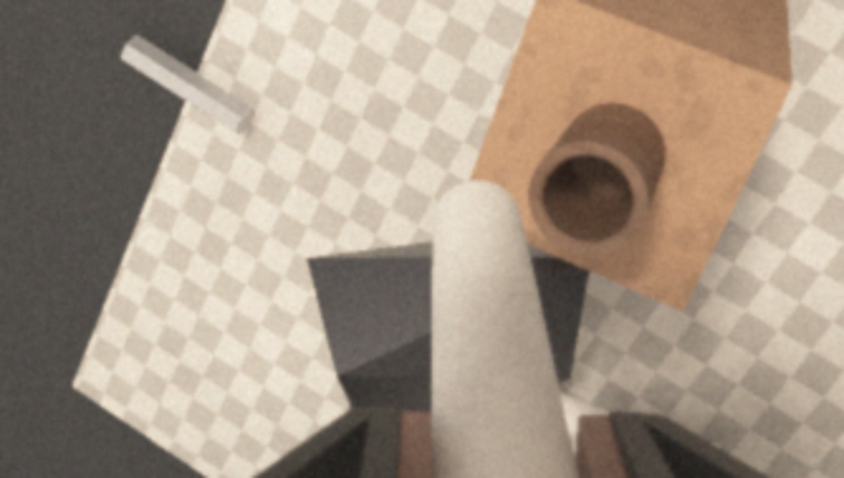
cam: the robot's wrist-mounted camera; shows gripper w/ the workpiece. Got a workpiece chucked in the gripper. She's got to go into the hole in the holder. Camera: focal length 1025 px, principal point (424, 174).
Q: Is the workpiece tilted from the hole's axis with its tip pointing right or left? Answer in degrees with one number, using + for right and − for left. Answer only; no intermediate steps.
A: -18

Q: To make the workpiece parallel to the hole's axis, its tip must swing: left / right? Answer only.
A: right

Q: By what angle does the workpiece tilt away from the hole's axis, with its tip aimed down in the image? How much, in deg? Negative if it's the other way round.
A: -1

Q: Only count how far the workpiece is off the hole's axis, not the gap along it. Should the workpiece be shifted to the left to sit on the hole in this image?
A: No
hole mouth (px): (586, 199)
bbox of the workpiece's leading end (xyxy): [433, 180, 521, 262]
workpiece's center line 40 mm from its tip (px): (496, 407)
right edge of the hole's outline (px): (632, 204)
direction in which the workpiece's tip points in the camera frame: [0.01, -0.32, 0.95]
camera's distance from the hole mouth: 12.7 cm
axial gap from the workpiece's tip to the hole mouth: 12 mm
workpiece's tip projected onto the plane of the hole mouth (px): (503, 191)
